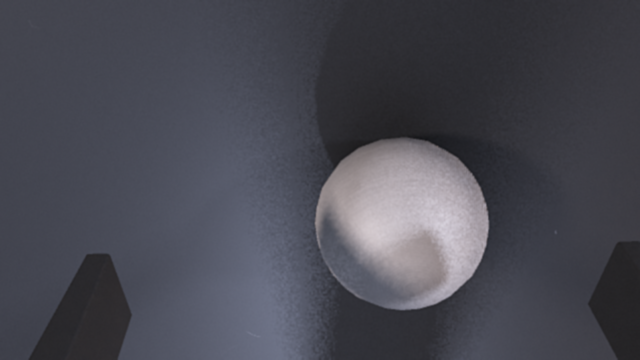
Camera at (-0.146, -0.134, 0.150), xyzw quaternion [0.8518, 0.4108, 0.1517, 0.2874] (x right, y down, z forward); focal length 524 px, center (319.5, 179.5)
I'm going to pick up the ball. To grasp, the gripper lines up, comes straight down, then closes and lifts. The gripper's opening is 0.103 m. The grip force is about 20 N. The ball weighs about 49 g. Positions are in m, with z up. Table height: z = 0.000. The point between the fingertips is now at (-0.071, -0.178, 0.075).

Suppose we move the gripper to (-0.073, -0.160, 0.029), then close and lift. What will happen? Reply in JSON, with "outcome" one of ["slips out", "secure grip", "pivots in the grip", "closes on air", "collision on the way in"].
{"outcome": "closes on air"}

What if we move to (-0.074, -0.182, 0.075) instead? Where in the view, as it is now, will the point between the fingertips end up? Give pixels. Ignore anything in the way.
(340, 283)
